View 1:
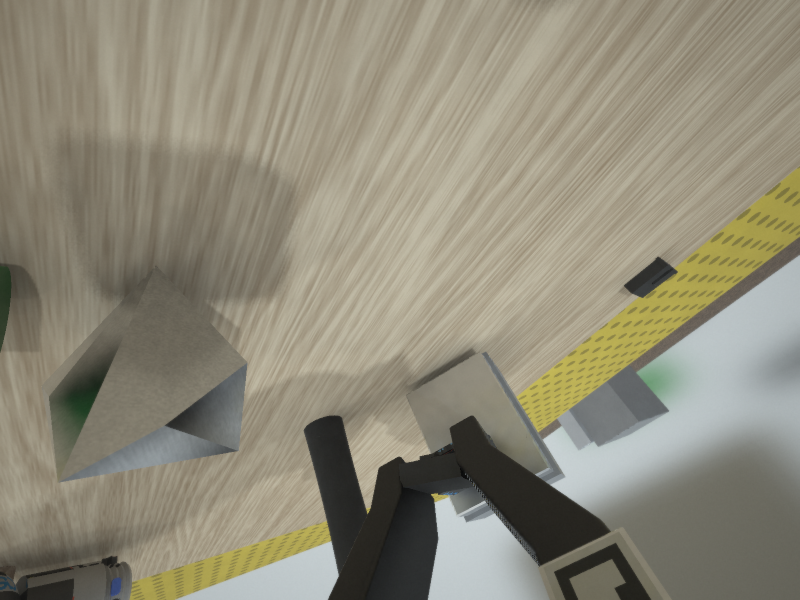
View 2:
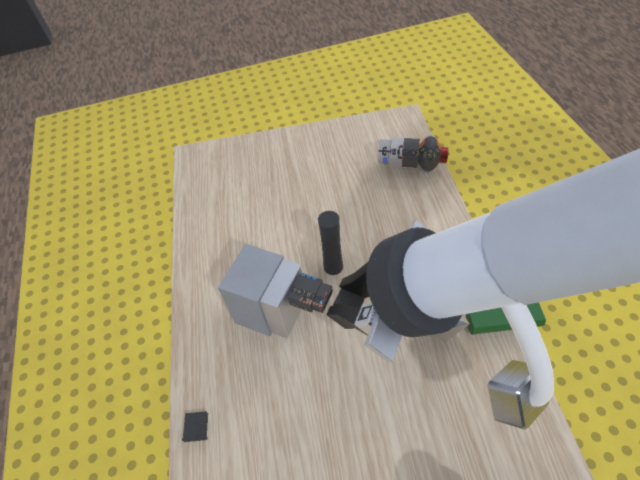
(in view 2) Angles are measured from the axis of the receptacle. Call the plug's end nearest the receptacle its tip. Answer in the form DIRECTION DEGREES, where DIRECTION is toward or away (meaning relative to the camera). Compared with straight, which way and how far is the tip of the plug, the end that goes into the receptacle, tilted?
toward 5.7
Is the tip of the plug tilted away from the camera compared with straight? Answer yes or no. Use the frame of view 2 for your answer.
no
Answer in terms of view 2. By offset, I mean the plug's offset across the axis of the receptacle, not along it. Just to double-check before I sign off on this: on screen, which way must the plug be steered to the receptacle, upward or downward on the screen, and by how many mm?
Downward, 3.7 mm
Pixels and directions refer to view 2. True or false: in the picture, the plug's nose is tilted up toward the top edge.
True
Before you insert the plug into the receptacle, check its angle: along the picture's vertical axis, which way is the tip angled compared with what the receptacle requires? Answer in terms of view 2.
Up
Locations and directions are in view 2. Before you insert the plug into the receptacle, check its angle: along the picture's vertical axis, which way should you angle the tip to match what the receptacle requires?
Down
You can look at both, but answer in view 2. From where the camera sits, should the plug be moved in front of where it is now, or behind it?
behind
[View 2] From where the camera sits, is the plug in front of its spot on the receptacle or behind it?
in front
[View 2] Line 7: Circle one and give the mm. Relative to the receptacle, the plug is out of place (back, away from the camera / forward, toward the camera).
Forward, toward the camera, 7.4 mm
